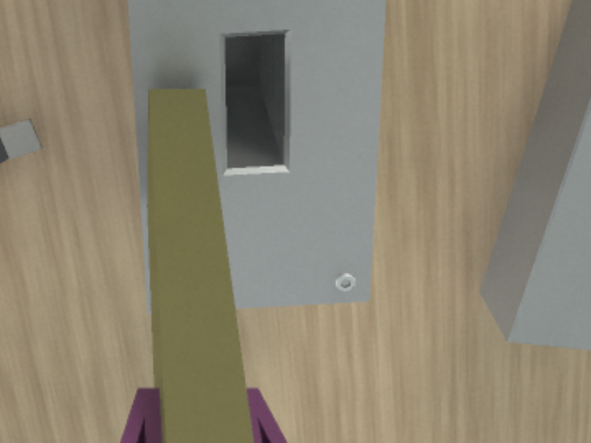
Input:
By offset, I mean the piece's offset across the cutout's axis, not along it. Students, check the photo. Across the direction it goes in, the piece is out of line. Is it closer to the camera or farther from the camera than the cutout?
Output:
Farther
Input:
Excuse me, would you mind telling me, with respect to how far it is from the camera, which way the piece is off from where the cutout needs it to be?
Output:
Too far from the camera
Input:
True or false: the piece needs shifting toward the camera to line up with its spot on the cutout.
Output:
True
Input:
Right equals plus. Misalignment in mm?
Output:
-16.8 mm
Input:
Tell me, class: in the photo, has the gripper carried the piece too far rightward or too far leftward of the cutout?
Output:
It has carried it too far leftward.
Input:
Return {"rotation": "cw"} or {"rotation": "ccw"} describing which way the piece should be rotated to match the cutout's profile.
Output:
{"rotation": "ccw"}
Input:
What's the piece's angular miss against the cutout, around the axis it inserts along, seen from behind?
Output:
4 degrees clockwise
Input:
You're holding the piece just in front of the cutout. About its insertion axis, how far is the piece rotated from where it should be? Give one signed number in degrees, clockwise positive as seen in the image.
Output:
+4°
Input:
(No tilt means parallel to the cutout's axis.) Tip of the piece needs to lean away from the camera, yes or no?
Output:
Yes
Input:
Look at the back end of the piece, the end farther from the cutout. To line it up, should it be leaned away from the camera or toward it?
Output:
Toward it
